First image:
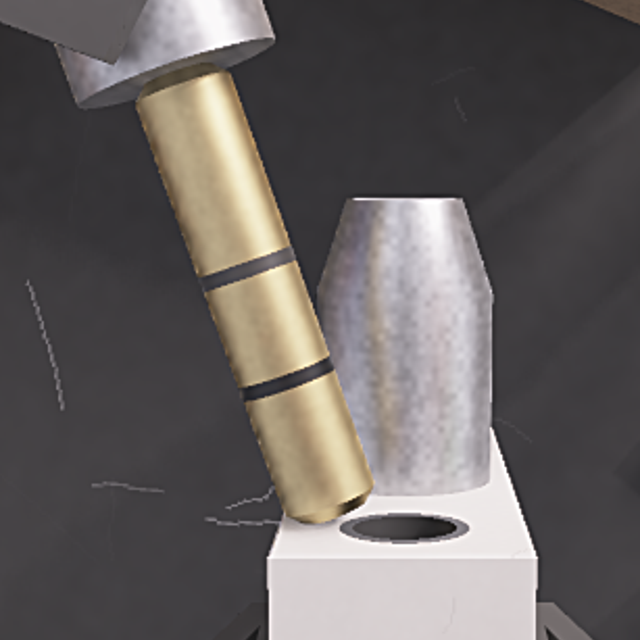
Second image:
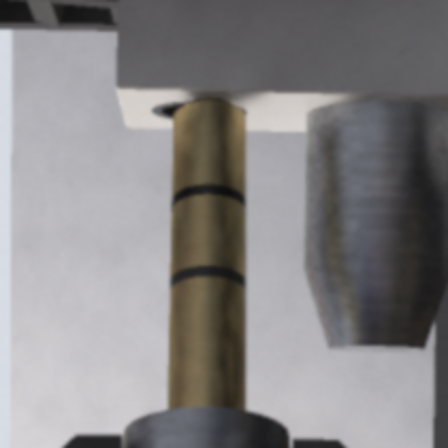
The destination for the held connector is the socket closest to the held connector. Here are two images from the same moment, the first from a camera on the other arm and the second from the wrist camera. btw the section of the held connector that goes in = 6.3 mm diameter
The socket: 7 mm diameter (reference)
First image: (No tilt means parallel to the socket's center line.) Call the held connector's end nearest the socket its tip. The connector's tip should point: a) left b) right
a
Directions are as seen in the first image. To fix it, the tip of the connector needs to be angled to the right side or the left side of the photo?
It needs to be angled to the left side.
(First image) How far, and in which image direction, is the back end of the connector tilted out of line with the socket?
19.0° to the left
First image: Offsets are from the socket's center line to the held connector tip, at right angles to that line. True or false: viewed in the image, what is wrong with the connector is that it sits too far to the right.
False
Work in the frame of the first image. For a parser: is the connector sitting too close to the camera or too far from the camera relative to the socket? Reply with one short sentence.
It is too far from the camera.
